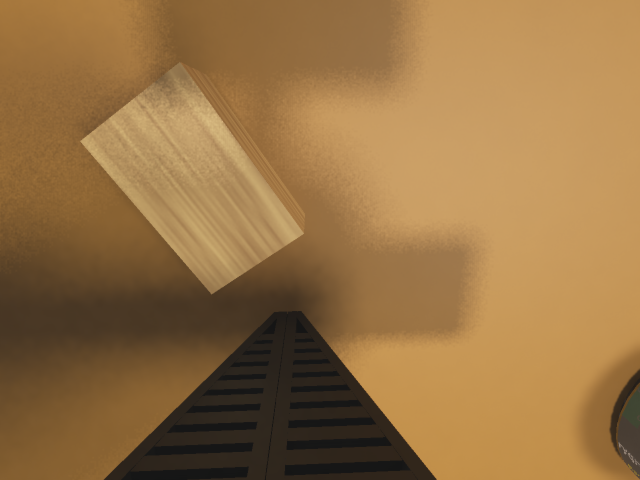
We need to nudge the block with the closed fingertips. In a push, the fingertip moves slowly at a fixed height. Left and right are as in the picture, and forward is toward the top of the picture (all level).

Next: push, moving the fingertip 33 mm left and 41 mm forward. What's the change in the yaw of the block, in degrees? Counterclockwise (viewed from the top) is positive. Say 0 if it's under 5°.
-36
